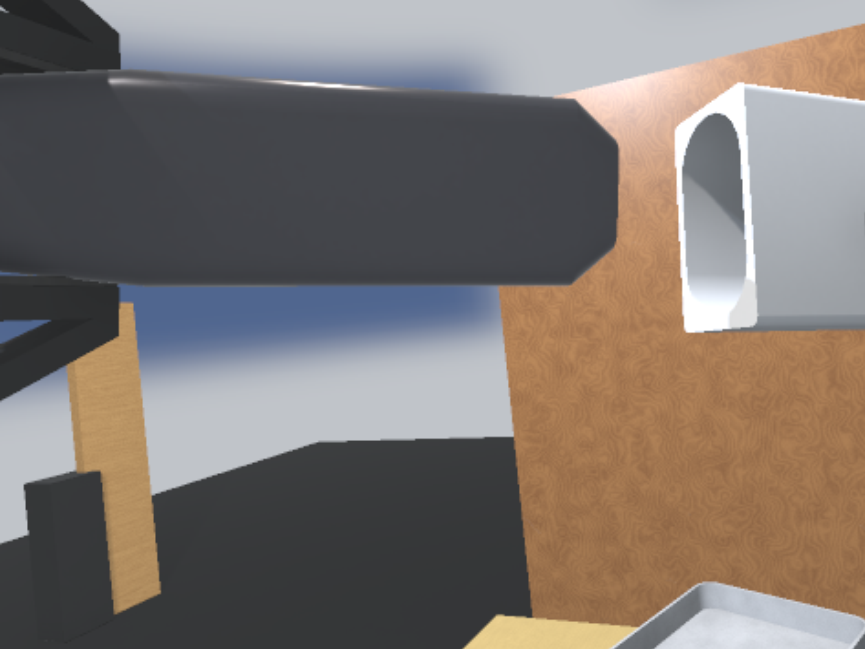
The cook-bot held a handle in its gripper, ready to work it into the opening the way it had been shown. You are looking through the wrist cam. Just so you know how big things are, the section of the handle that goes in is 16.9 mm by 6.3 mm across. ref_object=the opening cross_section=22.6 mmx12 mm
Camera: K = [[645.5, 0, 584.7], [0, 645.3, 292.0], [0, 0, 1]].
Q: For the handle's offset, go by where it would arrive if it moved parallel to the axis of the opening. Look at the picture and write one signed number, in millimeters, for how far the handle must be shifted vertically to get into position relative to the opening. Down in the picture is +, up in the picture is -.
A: +1 mm
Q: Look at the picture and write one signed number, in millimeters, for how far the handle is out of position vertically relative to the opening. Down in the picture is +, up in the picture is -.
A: -1 mm
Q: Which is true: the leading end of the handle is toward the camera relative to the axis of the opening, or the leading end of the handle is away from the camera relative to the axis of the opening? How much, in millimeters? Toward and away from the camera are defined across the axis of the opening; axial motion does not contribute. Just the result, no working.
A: Toward, 6 mm
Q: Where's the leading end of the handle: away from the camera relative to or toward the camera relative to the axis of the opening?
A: Toward
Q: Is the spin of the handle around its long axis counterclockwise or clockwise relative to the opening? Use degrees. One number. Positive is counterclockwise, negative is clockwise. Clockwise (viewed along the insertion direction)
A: -12.7
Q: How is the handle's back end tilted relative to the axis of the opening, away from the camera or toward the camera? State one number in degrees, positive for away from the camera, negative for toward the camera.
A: 7.0
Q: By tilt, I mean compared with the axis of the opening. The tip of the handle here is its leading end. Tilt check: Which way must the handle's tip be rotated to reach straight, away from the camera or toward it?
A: The tip must be rotated 7.0° away from the camera.
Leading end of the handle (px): (612, 195)
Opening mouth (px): (711, 216)
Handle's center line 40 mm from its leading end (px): (120, 179)
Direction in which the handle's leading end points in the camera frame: [0.97, -0.01, 0.24]
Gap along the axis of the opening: 14 mm
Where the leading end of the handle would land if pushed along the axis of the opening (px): (743, 203)
